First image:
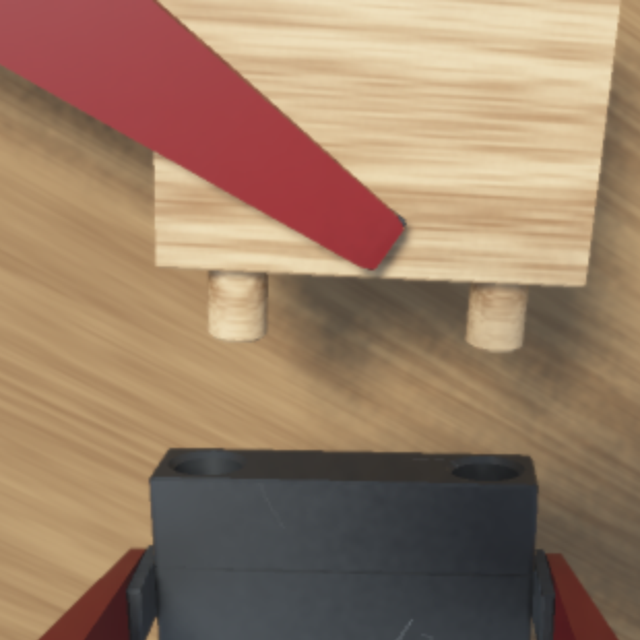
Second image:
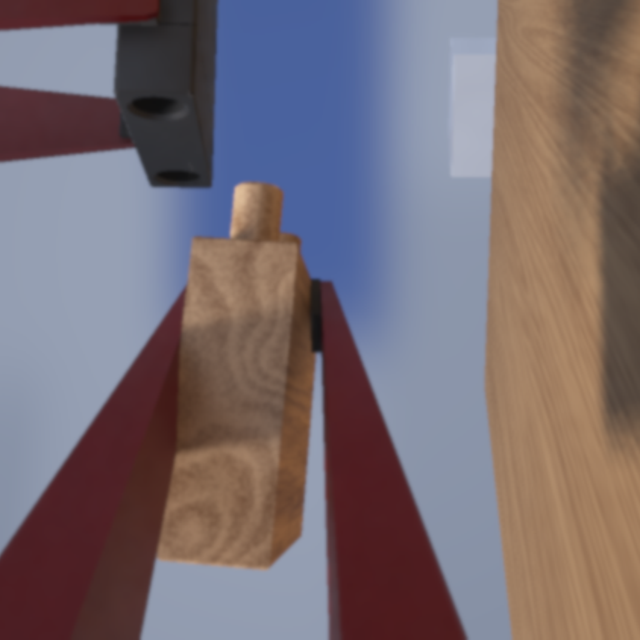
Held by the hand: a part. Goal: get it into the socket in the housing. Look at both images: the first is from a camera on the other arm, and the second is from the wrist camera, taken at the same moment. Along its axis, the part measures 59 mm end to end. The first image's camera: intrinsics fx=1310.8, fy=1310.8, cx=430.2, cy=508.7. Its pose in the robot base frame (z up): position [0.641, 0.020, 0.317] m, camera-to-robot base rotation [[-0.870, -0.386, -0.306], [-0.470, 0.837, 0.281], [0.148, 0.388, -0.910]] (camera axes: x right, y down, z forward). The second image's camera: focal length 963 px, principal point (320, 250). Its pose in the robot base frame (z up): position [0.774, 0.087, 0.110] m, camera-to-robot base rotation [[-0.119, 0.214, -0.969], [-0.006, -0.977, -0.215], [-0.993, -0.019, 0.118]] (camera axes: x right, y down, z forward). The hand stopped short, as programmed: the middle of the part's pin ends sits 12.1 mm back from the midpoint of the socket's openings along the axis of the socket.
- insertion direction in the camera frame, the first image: [-0.02, 0.94, 0.34]
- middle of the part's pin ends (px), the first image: (367, 340)
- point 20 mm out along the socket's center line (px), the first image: (346, 312)

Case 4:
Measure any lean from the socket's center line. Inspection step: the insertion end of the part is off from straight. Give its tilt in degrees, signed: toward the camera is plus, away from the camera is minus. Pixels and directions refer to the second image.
3°

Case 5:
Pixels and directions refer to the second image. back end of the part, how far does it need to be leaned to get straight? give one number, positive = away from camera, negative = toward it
-3°

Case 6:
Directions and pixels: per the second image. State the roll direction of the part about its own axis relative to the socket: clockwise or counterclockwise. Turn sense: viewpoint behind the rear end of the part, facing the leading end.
counterclockwise
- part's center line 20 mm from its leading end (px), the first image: (374, 196)

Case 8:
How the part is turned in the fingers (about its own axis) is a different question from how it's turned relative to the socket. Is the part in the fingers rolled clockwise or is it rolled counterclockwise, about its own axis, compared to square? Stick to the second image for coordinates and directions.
counterclockwise

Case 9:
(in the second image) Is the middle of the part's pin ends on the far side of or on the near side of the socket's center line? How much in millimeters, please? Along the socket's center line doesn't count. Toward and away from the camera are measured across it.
far side, 0.4 mm
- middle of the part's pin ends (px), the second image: (272, 214)
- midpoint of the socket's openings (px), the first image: (346, 465)
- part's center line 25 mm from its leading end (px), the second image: (259, 349)
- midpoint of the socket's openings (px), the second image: (169, 147)
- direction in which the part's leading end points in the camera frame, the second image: [0.08, -0.98, 0.20]
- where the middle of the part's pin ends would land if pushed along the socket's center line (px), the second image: (272, 151)
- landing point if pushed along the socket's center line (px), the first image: (366, 423)
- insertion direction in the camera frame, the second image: [0.00, -0.97, 0.25]

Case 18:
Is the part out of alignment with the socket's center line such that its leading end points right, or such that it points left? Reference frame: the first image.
left

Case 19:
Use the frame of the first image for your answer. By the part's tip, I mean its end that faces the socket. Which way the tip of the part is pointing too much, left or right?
It points too much to the left.

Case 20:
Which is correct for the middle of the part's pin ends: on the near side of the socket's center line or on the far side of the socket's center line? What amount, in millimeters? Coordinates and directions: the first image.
far side, 19.0 mm

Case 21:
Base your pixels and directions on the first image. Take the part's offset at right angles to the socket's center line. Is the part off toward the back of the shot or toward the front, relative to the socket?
Toward the back
